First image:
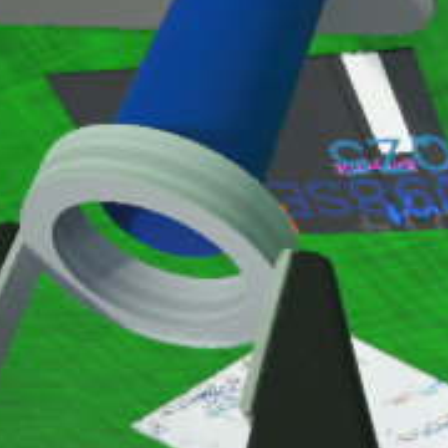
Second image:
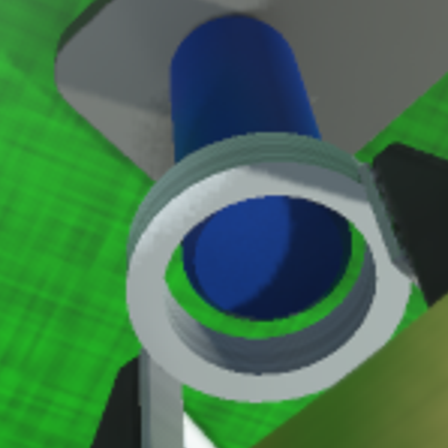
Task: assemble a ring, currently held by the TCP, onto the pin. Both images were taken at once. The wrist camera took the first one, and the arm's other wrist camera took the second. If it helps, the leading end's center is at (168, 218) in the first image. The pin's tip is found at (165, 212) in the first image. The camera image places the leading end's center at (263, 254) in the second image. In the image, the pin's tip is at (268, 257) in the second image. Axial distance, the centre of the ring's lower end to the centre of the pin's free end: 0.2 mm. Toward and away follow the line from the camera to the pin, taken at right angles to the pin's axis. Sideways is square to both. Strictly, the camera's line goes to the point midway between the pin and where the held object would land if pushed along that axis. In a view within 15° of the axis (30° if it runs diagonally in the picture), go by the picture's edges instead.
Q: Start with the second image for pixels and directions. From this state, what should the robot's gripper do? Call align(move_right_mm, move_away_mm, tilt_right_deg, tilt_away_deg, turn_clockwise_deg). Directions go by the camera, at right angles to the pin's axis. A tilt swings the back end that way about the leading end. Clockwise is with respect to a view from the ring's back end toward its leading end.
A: align(0.5, 0.7, 0, 0, 0)
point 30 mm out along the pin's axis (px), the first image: (92, 421)
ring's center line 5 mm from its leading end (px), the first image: (156, 249)
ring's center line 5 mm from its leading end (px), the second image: (267, 275)
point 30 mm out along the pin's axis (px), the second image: (296, 402)
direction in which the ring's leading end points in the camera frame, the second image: [0.00, -0.26, 0.96]
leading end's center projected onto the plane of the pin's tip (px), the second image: (263, 253)
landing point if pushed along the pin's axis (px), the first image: (168, 216)

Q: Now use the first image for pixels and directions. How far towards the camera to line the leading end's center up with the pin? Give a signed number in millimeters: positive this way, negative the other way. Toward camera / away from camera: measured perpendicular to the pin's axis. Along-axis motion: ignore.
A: 1
